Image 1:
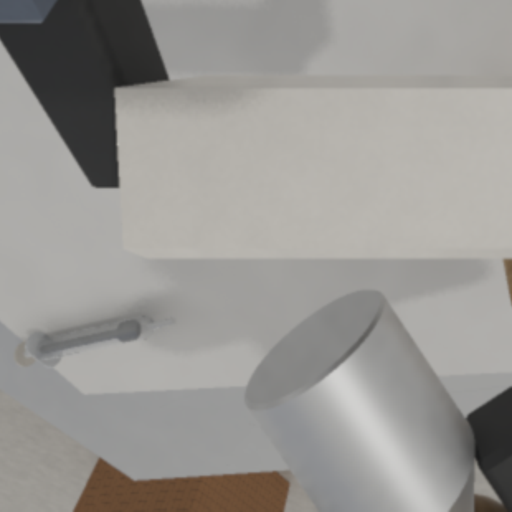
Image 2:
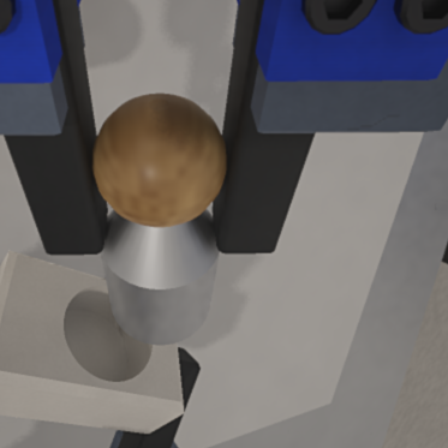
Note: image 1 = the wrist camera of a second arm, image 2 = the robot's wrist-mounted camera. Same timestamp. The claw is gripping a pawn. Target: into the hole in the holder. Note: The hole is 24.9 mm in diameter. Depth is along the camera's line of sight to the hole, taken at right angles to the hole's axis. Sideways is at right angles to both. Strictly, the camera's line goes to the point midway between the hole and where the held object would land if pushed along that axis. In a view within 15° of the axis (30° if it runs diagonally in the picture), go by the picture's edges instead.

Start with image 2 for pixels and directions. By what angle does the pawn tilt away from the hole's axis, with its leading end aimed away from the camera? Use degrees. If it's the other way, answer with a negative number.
+26
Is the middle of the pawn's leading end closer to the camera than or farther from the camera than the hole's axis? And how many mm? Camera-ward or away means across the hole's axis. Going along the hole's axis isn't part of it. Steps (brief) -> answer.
Image 2: leading end at (160, 297), hole at (110, 330)
Image 1: leading end at (313, 341), hole at (339, 218)
Let g be the gap along the axis, d the offset away from image 2's camera, and s the offset downward in image 2
s ≈ 2.3 mm
In image 2 it looks 13.1 mm out along the axis: 0.62 g + 0.79 d - 0.01 s = 13.1
In image 1 it looks 16.6 mm out along the axis: 0.95 g - 0.23 d + 0.19 s = 16.6
Solving: g = 17.7 mm, d = 2.7 mm
Answer: 2.7 mm farther
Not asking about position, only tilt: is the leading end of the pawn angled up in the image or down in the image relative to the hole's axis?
Down
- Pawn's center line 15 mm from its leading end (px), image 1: (372, 428)
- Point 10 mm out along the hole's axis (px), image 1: (339, 290)
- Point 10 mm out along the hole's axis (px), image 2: (130, 311)
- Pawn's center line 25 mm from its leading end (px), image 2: (160, 229)
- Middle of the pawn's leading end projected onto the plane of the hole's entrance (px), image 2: (123, 331)
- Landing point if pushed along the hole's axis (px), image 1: (312, 217)
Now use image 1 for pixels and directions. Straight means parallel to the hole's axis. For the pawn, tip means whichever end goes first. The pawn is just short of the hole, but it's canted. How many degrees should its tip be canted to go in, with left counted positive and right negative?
-33°
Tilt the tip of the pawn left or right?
Right
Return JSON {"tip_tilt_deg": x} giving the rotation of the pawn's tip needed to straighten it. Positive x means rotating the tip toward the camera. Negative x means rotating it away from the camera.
{"tip_tilt_deg": 6}
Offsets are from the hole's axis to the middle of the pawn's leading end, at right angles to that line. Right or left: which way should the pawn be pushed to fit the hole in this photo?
It should be pushed to the right.
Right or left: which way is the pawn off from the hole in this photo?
It's off to the left.
